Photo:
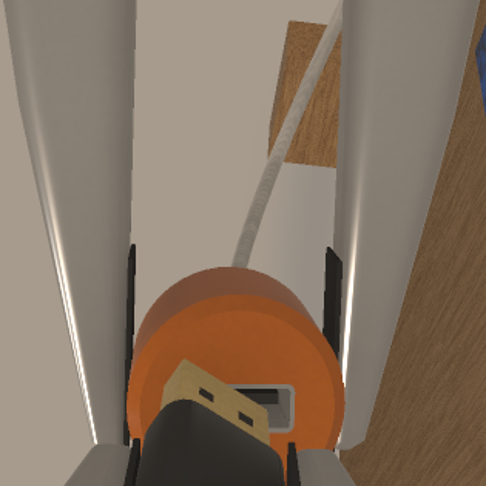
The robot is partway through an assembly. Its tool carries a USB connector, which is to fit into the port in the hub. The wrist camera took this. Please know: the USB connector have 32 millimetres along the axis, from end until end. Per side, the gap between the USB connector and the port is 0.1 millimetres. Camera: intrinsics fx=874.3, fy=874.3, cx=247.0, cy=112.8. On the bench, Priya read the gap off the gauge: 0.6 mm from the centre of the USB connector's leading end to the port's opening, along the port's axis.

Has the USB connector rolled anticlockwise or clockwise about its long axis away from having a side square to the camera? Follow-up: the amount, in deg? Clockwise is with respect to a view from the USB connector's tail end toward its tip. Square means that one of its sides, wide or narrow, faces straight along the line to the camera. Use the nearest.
clockwise, 32.0 degrees
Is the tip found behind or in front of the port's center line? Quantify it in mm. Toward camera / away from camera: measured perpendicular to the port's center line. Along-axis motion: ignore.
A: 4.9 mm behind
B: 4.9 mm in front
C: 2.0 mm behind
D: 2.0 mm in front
D
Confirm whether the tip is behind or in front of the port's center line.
in front
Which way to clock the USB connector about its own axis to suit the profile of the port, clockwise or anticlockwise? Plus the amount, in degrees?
anticlockwise, 32.0 degrees
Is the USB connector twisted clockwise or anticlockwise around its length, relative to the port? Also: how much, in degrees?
clockwise, 32.0 degrees
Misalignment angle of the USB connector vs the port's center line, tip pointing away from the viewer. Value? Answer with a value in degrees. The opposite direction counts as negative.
-7.5
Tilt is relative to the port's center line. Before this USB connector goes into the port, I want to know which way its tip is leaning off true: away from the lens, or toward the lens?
Toward the lens
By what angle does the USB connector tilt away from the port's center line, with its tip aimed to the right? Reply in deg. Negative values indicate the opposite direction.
5.4
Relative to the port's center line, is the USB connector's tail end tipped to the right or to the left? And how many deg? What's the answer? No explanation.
left, 5.4 degrees
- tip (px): (215, 398)
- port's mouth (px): (239, 408)
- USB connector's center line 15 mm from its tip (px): (213, 469)
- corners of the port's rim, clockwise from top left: (188, 388), (290, 388), (289, 428), (187, 428)
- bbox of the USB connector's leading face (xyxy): [163, 356, 268, 438]
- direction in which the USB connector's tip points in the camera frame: [-0.02, -0.16, 0.99]
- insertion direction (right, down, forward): [-0.09, -0.01, 1.00]
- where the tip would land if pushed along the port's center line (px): (215, 396)
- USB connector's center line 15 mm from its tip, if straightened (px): (223, 448)
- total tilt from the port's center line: 9.2 degrees
